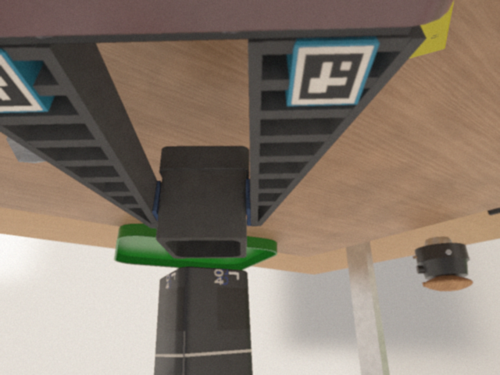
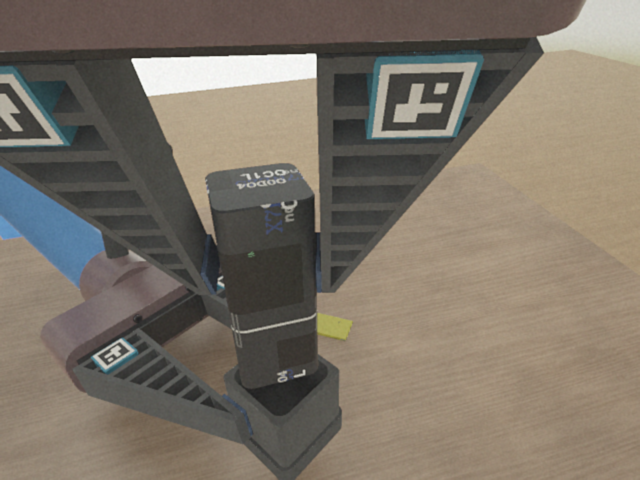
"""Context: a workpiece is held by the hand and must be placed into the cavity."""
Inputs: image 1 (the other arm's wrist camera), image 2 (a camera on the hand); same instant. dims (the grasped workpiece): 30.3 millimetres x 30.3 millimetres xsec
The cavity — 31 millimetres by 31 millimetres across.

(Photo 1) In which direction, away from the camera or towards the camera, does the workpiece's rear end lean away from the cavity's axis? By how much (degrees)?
towards, 2°
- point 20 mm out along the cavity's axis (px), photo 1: [203, 296]
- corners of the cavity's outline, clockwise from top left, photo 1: [162, 240], [240, 239], [241, 256], [177, 257]

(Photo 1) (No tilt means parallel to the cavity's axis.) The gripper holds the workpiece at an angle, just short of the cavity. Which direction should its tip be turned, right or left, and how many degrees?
Right, 2 degrees

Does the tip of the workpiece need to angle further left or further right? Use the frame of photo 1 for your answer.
Further right

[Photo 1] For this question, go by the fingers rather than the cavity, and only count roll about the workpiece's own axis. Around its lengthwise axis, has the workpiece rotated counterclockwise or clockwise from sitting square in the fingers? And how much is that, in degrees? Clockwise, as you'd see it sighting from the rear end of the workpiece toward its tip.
counterclockwise, 17°
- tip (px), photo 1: [202, 275]
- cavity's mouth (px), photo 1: [205, 249]
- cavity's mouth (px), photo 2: [281, 373]
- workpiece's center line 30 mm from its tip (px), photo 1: [202, 354]

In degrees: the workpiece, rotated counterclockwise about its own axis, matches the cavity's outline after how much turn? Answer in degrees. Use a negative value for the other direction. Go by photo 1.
+31
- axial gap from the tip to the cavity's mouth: 12 mm
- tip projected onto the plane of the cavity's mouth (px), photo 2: [277, 371]

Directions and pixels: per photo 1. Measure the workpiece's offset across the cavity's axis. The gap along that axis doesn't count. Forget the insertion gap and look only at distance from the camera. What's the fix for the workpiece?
Move it away from the camera.
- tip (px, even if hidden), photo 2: [274, 353]
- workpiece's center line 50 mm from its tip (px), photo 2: [264, 251]
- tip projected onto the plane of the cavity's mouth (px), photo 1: [204, 248]
